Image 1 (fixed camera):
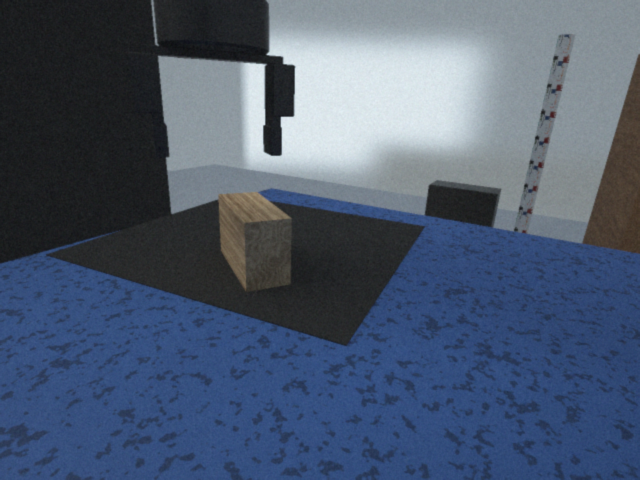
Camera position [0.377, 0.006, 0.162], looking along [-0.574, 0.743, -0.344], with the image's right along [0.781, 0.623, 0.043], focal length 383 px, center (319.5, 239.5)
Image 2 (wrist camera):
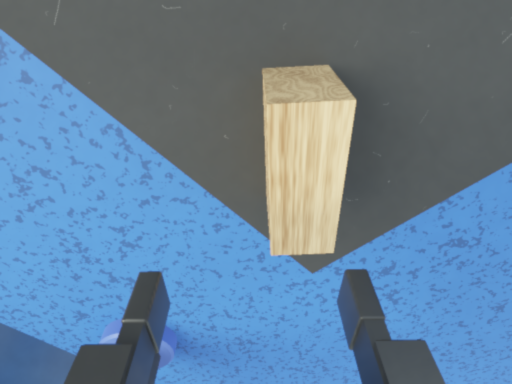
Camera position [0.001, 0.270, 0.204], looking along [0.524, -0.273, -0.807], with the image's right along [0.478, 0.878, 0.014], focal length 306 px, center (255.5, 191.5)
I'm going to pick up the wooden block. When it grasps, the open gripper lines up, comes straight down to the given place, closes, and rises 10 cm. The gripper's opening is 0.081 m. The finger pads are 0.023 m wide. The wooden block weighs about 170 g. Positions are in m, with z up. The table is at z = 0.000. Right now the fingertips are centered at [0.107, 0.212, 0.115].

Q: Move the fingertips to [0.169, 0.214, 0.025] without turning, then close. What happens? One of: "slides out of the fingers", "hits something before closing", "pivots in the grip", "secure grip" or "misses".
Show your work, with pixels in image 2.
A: Open fingertips: [241, 235] and [341, 234]
Their height above the table: 0.025 m
Way in: clear.
Between the pads: nothing. They close 0.008 m to the side of it.
Answer: misses
